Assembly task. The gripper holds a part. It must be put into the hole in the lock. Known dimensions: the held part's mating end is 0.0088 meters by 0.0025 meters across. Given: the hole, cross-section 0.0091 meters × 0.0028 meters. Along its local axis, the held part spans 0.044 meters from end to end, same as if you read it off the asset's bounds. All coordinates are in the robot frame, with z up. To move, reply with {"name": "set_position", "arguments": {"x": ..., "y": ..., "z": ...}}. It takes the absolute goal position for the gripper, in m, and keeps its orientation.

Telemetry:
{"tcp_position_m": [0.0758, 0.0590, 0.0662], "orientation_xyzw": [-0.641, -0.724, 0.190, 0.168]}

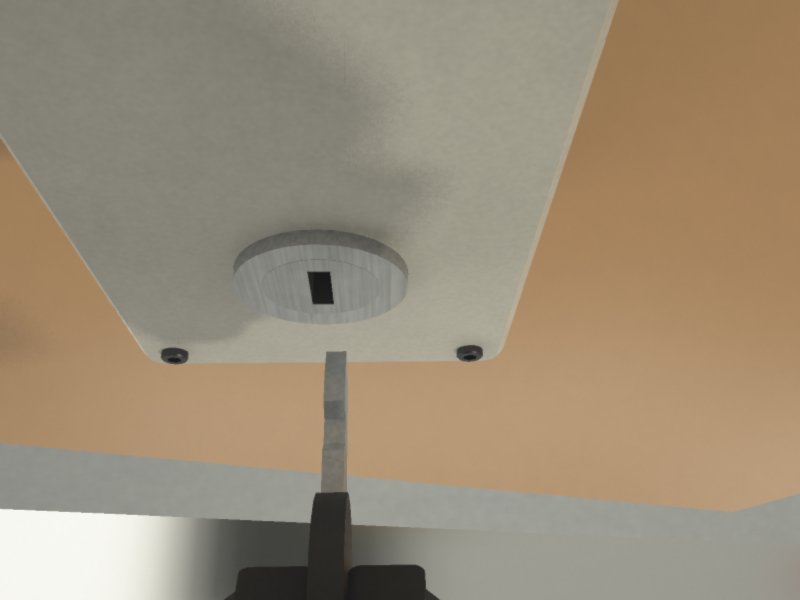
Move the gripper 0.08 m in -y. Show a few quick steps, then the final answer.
Now at [0.0758, 0.0590, 0.0662]
Move by [0.0000, -0.0800, 0.0000]
x: 0.0758 + 0.0000 = 0.0758
y: 0.0590 - 0.0800 = -0.0210
z: 0.0662 + 0.0000 = 0.0662
Answer: {"name": "set_position", "arguments": {"x": 0.0758, "y": -0.0210, "z": 0.0662}}
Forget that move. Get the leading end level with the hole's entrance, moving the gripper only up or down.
{"name": "set_position", "arguments": {"x": 0.0758, "y": 0.0590, "z": 0.0590}}
